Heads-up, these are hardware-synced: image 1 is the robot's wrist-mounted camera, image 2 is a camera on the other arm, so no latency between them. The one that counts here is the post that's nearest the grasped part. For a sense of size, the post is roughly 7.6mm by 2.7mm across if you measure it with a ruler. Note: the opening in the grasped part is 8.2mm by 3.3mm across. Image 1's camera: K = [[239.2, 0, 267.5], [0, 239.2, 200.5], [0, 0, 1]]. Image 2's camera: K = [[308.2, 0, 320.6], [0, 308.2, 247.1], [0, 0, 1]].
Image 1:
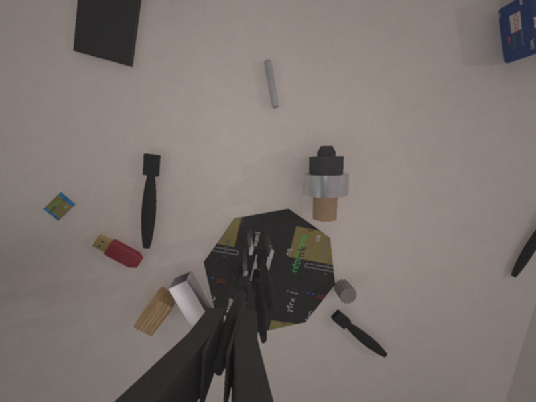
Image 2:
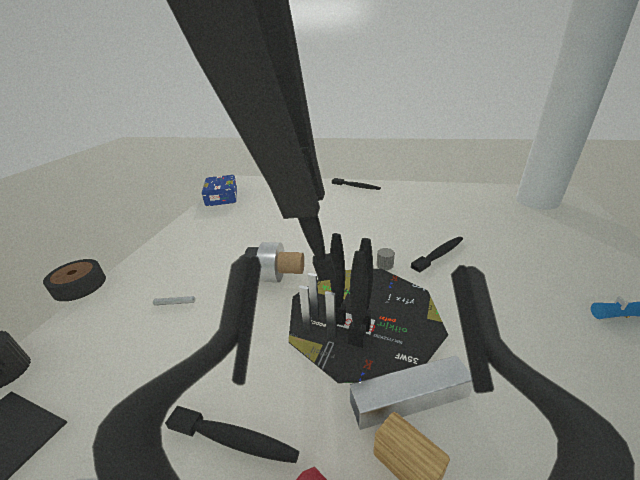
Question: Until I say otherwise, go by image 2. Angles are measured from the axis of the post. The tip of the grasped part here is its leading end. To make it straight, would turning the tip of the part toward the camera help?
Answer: Yes
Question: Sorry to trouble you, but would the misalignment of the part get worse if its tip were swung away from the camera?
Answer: Yes
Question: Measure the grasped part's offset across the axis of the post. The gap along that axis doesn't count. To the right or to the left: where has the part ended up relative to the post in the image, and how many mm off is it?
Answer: To the left, 1.5 mm
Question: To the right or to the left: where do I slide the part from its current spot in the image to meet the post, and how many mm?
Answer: To the right, 1.5 mm
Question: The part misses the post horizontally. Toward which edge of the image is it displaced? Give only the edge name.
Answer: left
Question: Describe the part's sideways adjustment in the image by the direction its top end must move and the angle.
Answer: Right, 11°
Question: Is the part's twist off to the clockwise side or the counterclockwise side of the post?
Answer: counterclockwise
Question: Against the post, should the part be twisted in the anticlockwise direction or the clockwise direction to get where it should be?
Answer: clockwise
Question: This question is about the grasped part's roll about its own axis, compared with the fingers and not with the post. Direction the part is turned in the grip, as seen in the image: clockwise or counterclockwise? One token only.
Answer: counterclockwise
